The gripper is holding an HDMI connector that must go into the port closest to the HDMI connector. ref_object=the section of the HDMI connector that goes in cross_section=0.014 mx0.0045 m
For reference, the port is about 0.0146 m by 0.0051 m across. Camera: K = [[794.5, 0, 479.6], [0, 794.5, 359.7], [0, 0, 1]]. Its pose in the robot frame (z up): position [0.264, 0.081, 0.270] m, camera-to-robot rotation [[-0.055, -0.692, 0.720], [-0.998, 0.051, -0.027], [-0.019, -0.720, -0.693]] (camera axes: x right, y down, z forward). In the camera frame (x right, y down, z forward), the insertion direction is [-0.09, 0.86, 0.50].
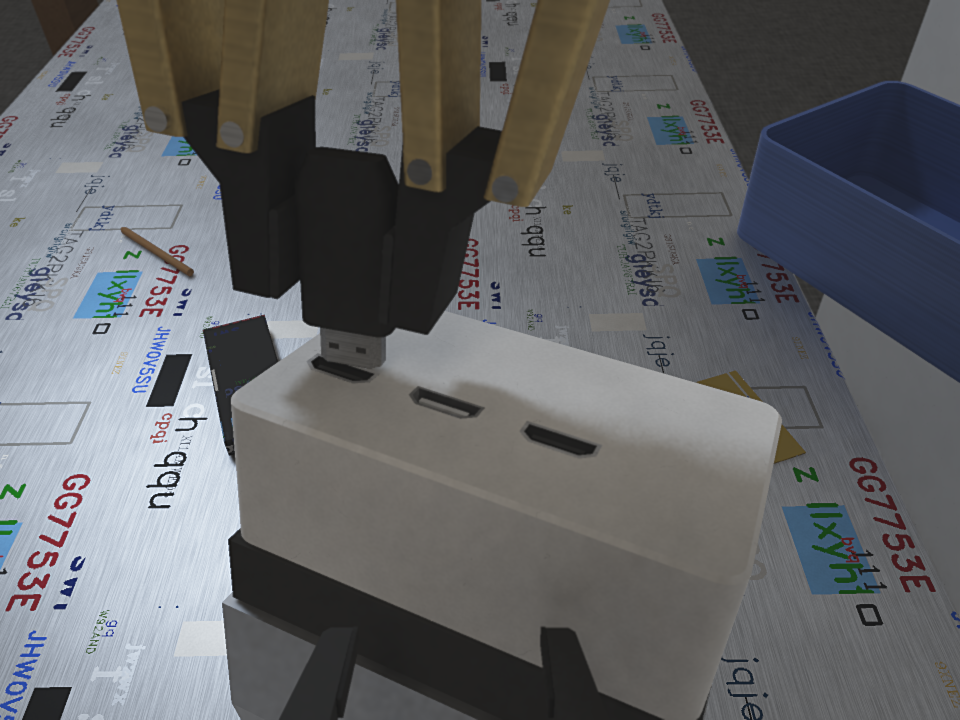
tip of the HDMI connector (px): (351, 360)
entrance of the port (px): (340, 369)
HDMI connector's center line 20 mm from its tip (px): (349, 276)
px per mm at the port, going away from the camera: 2.3
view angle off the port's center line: 59.0°
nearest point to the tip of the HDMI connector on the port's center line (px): (340, 358)
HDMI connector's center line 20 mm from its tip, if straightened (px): (353, 276)
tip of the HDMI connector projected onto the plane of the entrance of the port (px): (351, 372)

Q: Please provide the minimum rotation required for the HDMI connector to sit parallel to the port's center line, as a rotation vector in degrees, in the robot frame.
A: [2, -1, -1]

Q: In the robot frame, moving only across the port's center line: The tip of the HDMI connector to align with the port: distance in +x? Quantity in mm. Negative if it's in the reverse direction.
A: 1

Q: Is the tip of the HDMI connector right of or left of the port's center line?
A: right

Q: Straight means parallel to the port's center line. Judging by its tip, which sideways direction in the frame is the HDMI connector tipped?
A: Right

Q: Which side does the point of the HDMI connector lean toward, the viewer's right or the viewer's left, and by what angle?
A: The viewer's right, 1.9°

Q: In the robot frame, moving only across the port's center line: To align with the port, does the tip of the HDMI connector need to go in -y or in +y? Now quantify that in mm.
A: 3 mm +y

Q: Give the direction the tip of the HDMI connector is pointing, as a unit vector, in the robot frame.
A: [-0.25, 0.09, -0.96]

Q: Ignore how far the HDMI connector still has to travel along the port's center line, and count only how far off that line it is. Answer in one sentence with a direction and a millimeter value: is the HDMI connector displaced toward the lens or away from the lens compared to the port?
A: It is displaced 1 mm toward the lens.

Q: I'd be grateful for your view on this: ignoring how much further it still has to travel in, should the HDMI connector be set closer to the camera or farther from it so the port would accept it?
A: farther

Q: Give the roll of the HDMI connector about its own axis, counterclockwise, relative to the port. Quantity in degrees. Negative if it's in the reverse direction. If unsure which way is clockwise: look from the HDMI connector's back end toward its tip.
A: 9.7

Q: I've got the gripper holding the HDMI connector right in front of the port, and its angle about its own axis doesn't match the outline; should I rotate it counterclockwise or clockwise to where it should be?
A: Rotate it 9.7° clockwise.

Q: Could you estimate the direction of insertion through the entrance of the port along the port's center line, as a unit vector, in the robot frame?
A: [-0.23, 0.12, -0.96]
